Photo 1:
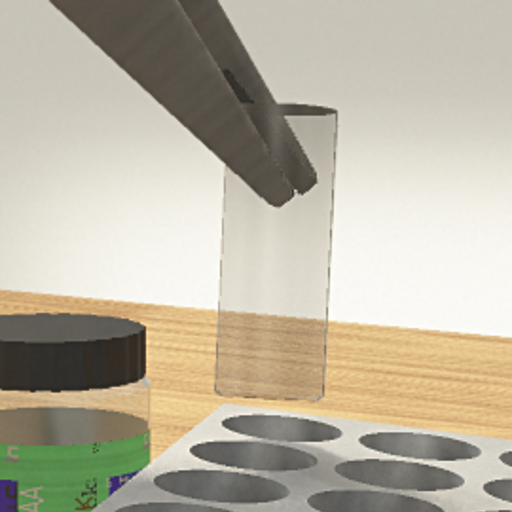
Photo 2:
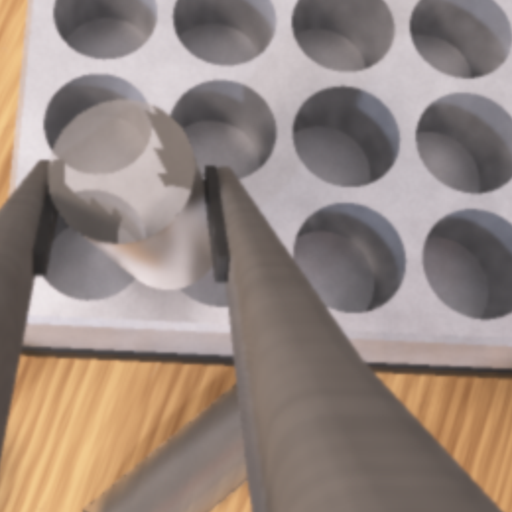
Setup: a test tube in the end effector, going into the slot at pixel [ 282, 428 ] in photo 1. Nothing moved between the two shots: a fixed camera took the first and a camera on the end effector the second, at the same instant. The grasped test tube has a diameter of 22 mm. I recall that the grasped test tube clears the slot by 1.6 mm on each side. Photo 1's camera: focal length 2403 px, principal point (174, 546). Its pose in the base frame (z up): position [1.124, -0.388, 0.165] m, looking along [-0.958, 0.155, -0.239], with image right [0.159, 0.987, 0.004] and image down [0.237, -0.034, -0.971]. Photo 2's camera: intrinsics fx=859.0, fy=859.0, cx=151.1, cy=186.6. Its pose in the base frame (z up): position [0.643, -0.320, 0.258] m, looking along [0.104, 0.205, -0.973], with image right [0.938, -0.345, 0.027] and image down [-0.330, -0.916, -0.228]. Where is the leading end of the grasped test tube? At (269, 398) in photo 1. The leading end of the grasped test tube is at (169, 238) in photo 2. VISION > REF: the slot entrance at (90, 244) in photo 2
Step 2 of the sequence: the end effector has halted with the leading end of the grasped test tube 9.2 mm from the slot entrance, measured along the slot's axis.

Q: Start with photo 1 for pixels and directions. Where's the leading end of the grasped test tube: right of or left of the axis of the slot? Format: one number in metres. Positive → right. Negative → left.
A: -0.0031
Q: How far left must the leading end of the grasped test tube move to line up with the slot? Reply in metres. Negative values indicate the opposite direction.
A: -0.0031
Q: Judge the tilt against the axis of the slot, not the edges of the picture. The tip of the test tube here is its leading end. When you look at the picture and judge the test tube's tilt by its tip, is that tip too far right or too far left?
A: The tip is too far right.
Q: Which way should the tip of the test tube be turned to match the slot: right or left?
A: Left
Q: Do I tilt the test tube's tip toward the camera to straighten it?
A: No.
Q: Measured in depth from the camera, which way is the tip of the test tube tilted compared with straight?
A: Toward the camera
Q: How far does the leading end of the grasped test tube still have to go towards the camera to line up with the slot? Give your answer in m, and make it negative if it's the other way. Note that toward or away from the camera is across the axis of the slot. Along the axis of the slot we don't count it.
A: -0.0169
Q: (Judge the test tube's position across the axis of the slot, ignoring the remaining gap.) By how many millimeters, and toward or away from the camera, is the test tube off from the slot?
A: 16.9 mm toward the camera.
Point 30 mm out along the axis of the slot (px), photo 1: (295, 284)
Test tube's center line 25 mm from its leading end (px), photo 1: (275, 272)
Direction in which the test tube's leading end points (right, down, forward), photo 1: [-0.04, 1.00, 0.07]
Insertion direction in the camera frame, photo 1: [-0.08, 0.96, 0.26]
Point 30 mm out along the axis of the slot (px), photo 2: (84, 205)
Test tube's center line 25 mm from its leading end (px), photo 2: (152, 214)
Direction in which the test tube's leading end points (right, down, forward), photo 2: [0.15, 0.23, 0.96]
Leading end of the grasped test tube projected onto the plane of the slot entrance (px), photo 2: (167, 248)
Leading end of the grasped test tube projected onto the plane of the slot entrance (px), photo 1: (265, 443)
